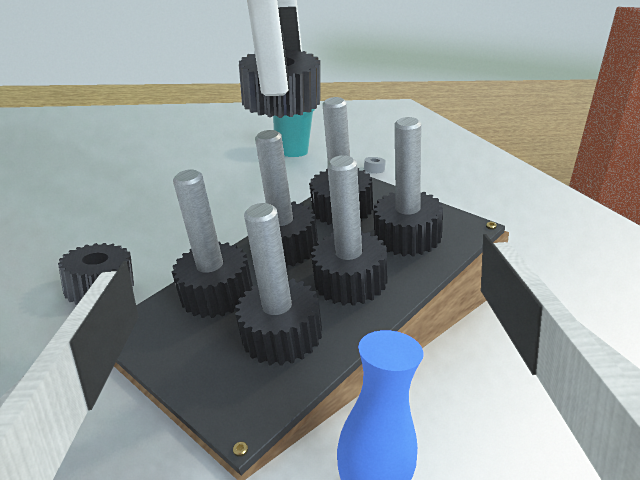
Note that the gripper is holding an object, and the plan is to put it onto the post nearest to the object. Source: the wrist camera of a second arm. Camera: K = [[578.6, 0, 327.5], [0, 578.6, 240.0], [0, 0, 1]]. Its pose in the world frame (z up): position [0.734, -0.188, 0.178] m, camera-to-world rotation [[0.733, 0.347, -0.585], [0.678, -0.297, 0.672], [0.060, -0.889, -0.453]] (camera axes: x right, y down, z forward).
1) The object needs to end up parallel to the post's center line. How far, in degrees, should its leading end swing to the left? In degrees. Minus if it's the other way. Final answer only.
-5
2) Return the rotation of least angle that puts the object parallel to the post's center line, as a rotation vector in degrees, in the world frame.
[3, -4, -1]
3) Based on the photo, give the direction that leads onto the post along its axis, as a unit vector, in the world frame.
[0.00, 0.21, -0.98]
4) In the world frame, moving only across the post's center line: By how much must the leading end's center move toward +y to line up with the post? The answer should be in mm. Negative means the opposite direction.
-6.3
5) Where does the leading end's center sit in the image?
x=281, y=101
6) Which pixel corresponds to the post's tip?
x=267, y=134
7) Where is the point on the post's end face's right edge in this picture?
x=278, y=133
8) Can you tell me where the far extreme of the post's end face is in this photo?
x=267, y=130
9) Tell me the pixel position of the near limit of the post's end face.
x=268, y=139
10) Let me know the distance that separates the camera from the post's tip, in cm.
28.9 cm
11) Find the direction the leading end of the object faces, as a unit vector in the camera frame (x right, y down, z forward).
[-0.01, 0.81, 0.59]
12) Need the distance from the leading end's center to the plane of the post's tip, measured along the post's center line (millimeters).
16.0 mm
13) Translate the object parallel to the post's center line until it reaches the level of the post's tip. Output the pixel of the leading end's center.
x=285, y=132
